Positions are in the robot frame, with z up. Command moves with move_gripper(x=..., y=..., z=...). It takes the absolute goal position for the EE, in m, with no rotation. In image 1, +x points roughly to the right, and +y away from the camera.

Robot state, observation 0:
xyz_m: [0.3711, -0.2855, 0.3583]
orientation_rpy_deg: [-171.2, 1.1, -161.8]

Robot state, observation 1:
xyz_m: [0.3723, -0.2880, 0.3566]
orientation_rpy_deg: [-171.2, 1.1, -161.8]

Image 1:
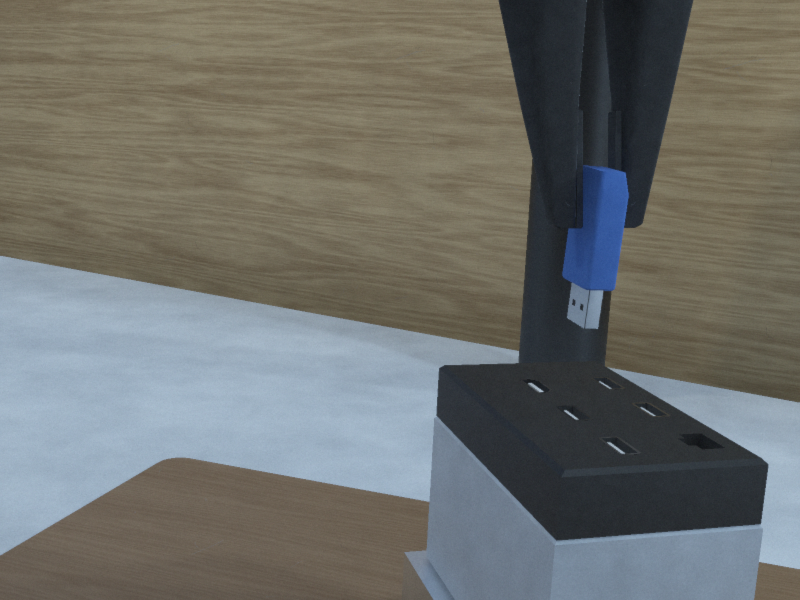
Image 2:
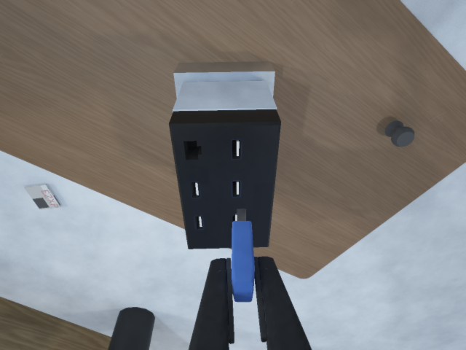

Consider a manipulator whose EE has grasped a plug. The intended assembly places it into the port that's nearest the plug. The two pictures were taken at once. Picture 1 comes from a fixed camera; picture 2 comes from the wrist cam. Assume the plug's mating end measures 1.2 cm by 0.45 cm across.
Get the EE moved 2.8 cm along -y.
move_gripper(x=0.3723, y=-0.3160, z=0.3566)

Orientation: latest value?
[-171.2, 1.1, -161.8]

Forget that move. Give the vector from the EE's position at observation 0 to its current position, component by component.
[0.0012, -0.0025, -0.0017]

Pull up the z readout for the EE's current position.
0.3566 m

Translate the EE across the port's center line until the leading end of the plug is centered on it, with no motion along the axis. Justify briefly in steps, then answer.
Now at [0.3723, -0.2880, 0.3566]
Move by [0.0005, 0.0036, 0.0000]
x: 0.3723 + 0.0005 = 0.3728
y: -0.2880 + 0.0036 = -0.2844
z: 0.3566 + 0.0000 = 0.3566
Answer: move_gripper(x=0.3728, y=-0.2844, z=0.3566)
